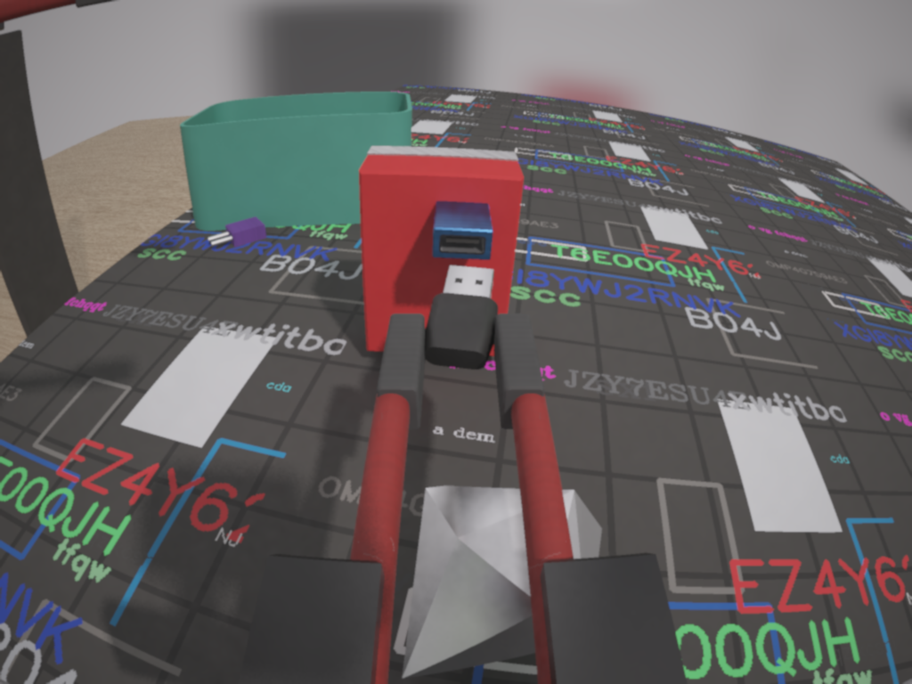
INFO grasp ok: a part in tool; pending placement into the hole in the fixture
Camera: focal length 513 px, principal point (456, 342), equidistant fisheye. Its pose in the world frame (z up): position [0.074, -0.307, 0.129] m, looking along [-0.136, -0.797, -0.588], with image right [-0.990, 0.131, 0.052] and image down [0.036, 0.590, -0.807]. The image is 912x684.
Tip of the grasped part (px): (471, 272)
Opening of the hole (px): (462, 244)
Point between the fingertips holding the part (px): (459, 333)
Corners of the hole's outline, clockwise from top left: (441, 236), (484, 238), (482, 253), (440, 251)
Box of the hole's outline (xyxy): [440, 236, 484, 253]
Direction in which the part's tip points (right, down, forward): [0.15, -0.77, 0.62]
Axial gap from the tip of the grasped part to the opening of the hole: 13.4 mm
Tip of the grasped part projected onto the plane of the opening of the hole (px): (470, 251)
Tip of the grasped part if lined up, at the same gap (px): (462, 265)
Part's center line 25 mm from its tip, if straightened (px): (474, 324)

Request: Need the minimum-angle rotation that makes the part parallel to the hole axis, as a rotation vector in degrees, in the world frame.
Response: [15, -2, 8]

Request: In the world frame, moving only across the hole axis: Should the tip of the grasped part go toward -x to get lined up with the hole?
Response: No

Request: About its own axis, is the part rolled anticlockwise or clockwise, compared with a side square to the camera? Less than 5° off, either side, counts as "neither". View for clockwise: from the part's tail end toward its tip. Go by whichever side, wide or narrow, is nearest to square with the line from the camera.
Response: Anticlockwise

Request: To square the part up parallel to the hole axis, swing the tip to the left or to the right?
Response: Left

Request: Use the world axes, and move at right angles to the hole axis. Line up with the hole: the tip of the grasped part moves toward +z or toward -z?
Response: +z

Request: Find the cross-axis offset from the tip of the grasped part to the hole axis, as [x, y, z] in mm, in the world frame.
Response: [2.5, -0.3, 2.0]

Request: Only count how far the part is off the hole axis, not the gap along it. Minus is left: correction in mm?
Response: -2.3 mm

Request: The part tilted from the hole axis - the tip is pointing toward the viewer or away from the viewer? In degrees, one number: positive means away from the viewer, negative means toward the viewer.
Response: -14

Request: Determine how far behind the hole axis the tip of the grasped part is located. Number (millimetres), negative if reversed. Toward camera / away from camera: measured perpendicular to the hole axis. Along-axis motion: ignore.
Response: 2.3
